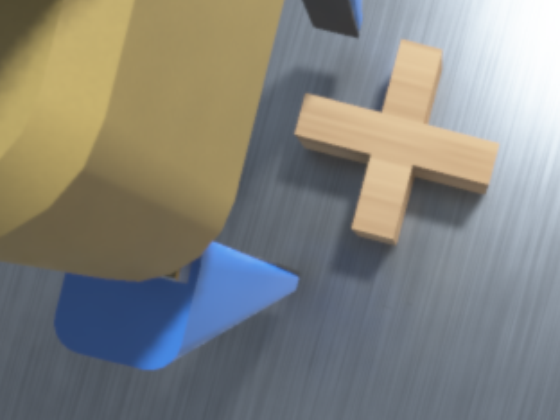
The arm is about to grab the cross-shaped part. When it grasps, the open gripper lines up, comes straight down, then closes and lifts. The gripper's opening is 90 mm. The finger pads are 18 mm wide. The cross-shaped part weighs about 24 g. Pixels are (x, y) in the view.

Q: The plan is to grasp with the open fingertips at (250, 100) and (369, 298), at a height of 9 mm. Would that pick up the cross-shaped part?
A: No
